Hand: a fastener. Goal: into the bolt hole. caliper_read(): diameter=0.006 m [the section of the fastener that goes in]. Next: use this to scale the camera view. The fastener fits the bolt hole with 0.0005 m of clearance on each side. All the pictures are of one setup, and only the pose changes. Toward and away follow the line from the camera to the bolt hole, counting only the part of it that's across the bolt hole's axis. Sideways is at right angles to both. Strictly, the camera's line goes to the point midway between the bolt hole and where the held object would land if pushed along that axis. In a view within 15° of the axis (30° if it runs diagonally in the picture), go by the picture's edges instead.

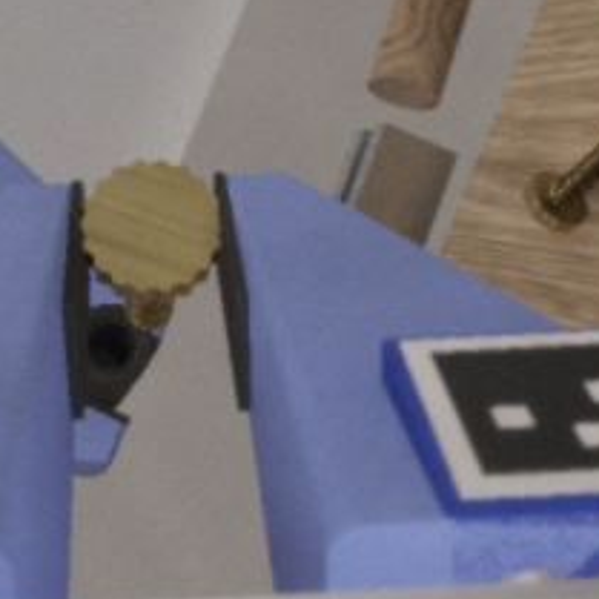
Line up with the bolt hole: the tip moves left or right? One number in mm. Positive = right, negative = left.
-2
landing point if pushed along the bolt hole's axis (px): (113, 365)
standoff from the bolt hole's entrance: 27 mm

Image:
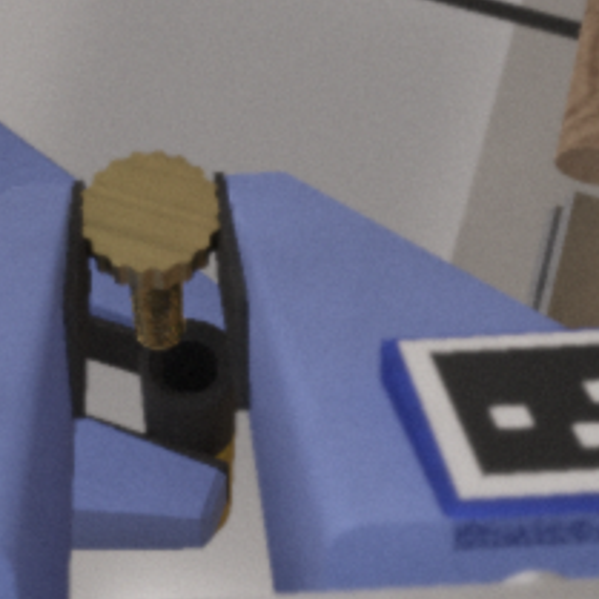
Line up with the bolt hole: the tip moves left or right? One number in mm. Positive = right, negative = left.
+3
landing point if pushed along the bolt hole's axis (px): (159, 329)
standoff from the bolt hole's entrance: 0 mm
